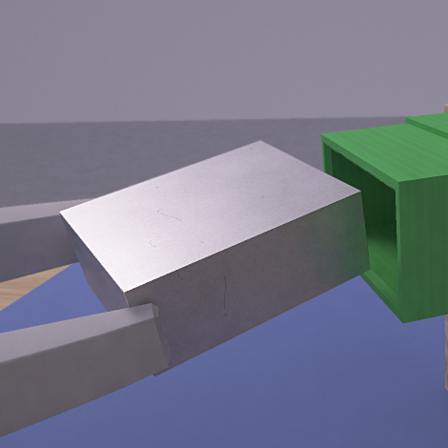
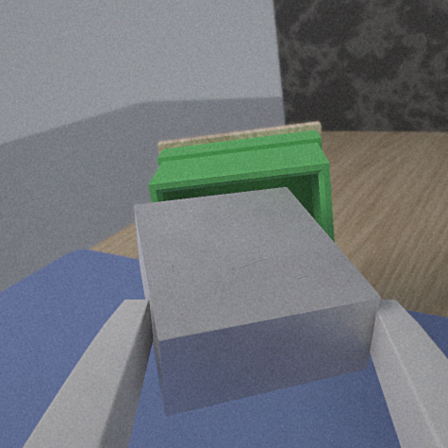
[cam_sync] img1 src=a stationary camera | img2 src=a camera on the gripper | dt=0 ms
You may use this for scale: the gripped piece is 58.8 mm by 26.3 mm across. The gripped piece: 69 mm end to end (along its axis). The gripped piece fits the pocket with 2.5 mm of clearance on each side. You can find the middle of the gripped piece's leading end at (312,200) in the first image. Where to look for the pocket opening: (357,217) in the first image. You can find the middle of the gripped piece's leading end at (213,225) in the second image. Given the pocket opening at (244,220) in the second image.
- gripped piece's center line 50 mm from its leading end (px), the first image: (167,260)
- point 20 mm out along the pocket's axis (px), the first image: (295,227)
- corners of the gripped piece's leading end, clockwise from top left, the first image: (260,140), (361,190), (371,269), (274,207)
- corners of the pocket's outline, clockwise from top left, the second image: (161,194), (318,175), (324,245), (175,262)
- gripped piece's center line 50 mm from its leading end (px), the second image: (252,308)
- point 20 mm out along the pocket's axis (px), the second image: (244,241)
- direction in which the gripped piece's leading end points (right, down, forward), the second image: [-0.28, -0.43, 0.86]
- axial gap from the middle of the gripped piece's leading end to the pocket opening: 0.011 m
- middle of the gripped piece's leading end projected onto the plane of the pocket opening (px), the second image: (215,214)
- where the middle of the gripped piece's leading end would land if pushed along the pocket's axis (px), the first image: (345,195)
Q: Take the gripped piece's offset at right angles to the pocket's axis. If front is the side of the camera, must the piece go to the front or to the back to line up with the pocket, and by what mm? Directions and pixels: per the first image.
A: To the front, 10 mm.
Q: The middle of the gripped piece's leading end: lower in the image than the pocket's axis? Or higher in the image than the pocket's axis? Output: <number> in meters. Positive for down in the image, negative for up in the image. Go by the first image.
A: -0.007
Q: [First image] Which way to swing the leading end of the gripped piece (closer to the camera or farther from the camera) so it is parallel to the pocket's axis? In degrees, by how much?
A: closer, 12.6°
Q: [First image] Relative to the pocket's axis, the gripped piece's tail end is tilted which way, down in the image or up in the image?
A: down
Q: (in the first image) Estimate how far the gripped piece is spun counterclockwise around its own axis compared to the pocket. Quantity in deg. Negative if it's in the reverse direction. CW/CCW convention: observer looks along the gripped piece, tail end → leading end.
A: -7.4
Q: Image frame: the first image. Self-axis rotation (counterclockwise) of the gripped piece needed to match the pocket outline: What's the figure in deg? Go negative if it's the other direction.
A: +7.4
